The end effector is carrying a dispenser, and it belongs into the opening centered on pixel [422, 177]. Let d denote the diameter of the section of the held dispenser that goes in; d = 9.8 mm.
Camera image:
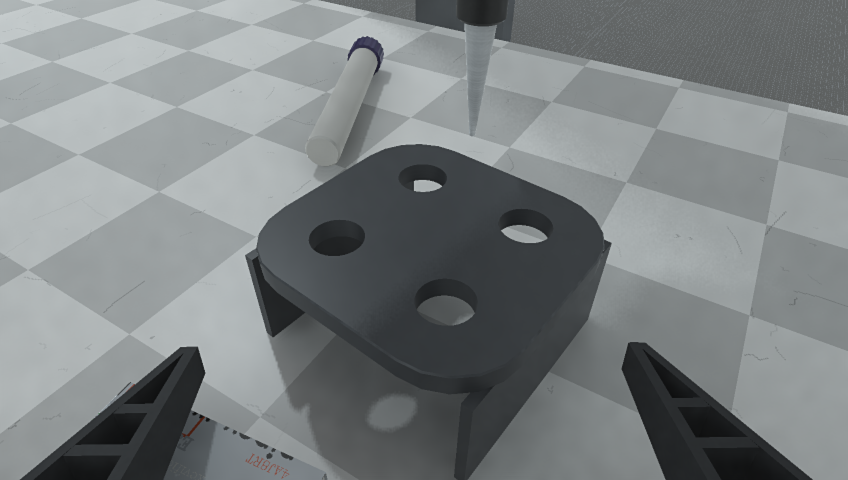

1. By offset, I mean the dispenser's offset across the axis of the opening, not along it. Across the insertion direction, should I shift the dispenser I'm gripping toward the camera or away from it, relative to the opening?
I should shift it toward the camera.
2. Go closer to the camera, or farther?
Closer.
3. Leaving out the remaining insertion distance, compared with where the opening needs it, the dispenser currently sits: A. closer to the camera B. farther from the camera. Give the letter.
B
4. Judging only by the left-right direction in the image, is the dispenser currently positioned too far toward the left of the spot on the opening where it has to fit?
No
